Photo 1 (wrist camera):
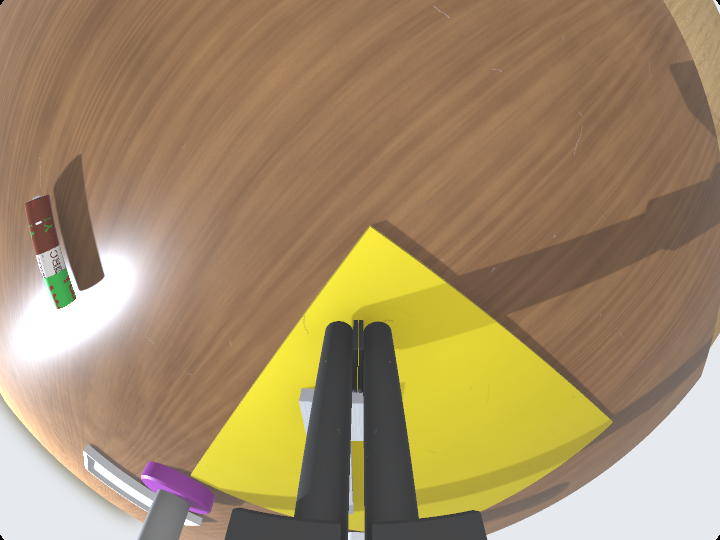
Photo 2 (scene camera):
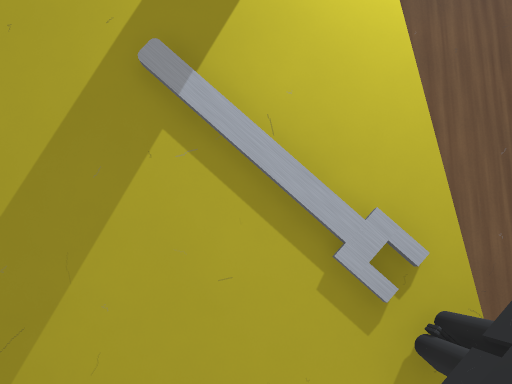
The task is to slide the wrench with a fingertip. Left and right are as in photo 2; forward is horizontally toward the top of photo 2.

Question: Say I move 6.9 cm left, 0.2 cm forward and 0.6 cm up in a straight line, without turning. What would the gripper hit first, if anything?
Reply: Nothing
